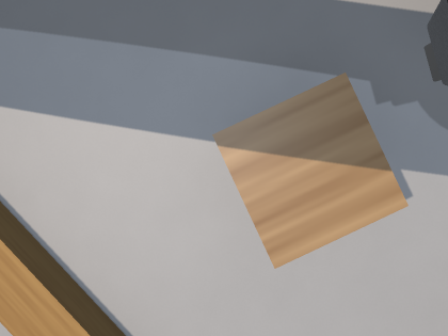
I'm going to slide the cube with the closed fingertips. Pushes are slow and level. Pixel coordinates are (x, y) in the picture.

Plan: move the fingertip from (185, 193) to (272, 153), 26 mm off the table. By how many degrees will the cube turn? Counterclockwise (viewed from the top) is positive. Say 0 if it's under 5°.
-18
